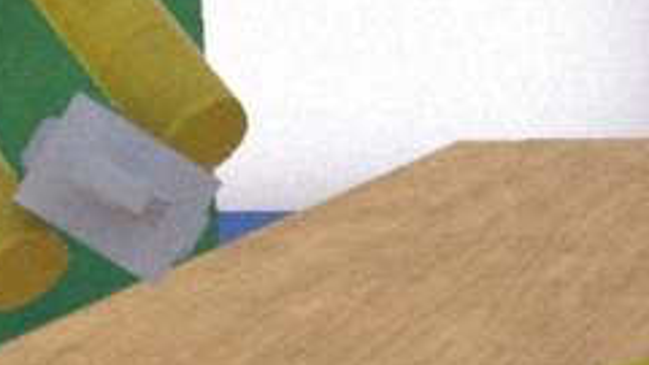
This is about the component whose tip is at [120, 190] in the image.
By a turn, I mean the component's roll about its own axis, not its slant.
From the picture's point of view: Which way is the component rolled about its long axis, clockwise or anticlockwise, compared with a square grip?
anticlockwise
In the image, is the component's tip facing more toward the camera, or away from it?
toward
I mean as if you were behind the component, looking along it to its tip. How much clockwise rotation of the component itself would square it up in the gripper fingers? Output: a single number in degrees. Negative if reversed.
-23
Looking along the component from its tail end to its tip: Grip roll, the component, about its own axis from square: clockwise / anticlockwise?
clockwise
